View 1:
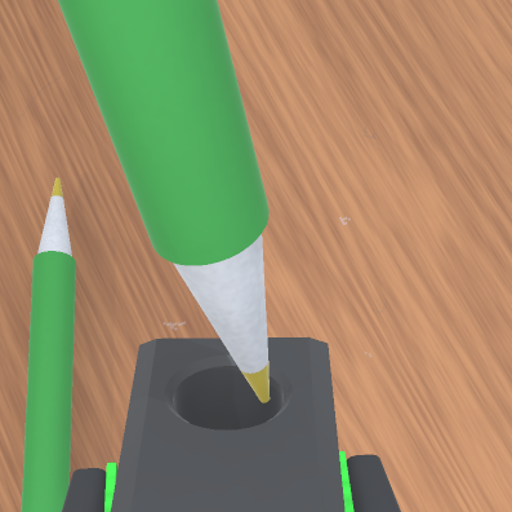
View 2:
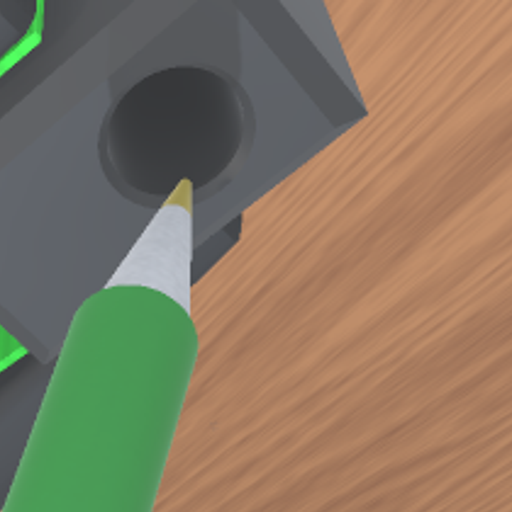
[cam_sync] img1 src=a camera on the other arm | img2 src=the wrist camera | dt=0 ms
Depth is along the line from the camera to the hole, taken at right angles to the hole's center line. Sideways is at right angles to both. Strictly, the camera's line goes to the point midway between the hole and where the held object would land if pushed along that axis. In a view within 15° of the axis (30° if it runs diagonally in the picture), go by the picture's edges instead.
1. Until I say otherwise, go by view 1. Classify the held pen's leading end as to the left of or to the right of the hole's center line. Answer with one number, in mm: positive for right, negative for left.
3.8
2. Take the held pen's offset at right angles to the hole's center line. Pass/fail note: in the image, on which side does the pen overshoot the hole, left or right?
Right
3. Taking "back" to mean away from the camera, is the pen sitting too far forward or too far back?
too far forward
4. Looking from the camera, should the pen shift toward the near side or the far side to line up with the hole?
Far side
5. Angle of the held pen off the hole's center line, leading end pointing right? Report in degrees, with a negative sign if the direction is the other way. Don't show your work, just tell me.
11.8
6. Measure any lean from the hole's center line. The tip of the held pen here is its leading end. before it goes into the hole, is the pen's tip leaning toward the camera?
no
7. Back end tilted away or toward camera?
toward
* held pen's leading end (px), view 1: [264, 398]
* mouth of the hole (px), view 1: [228, 390]
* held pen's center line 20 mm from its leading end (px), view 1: [218, 253]
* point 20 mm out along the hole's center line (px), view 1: [222, 211]
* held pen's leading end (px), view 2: [185, 184]
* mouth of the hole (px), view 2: [176, 138]
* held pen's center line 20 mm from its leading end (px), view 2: [141, 316]
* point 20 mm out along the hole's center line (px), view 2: [211, 271]
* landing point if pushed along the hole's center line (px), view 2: [185, 182]
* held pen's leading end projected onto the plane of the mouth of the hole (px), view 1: [264, 401]
